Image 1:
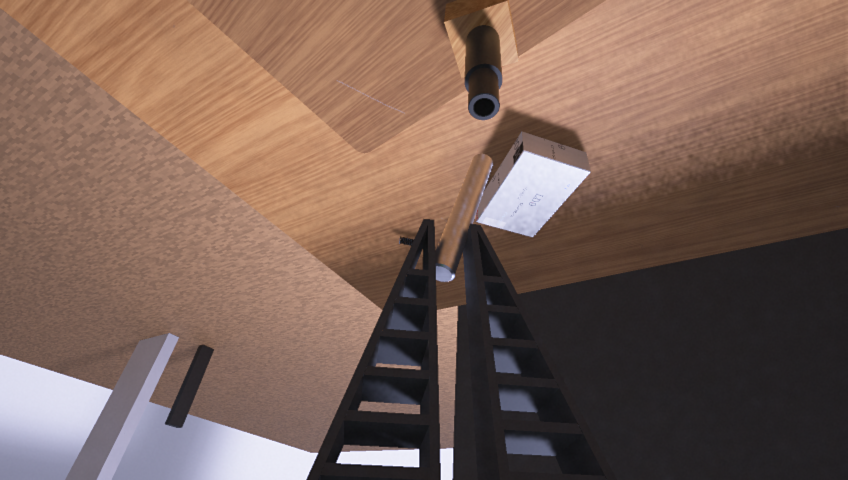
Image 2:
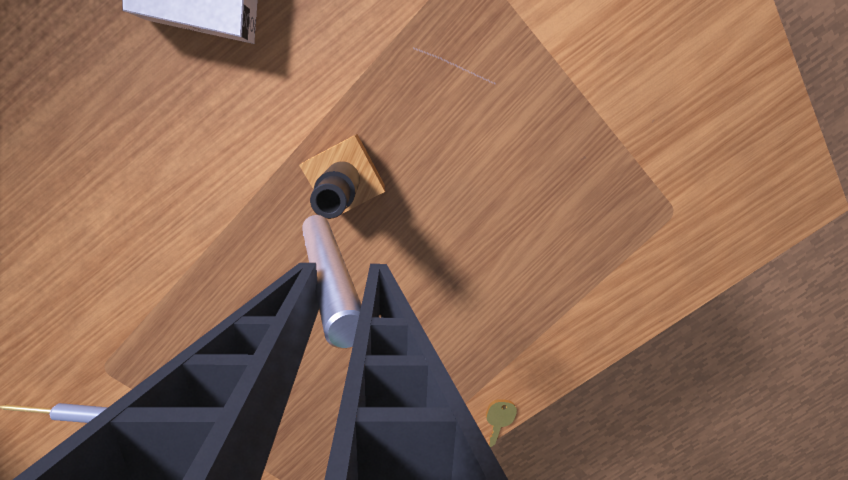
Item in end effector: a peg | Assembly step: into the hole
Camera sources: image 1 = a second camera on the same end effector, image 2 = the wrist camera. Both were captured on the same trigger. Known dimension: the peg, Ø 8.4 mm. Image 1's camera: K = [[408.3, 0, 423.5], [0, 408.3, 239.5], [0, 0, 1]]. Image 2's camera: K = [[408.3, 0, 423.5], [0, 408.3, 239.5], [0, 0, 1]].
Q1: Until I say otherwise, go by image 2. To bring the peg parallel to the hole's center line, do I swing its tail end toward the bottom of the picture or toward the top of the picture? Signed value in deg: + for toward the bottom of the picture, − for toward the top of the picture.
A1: -4
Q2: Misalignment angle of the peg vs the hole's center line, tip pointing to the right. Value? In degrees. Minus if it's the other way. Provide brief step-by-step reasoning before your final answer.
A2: Tip at (316, 227)
50 mm back along its center line: (339, 303)
If it were straight, that would be at (276, 294)
The difference has a component of 60.2 px to the right
At about 5.03 px/mm, that's 60.2 / 5.03 = 12.0 mm
Its tail end leans asin(12.0 / 50) = 14° that way, so its tip points to the left
Answer: -14
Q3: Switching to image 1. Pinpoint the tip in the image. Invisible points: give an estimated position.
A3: (482, 161)
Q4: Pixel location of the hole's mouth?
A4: (483, 107)
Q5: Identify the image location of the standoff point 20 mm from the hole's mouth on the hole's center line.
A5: (484, 135)
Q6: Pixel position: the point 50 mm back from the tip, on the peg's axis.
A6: (449, 249)
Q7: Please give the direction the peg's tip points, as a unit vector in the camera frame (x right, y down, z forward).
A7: [0.31, -0.69, 0.65]
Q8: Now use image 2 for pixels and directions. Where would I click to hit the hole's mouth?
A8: (328, 201)
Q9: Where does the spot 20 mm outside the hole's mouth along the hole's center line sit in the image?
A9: (321, 213)
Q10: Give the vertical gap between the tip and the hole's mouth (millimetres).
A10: 37.6 mm
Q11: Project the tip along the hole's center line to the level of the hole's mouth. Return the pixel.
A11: (330, 202)
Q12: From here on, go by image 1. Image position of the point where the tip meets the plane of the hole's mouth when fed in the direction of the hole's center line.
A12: (482, 106)
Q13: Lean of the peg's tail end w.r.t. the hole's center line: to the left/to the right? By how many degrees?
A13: Left, 12°
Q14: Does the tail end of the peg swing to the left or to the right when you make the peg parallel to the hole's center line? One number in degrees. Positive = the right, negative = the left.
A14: 12
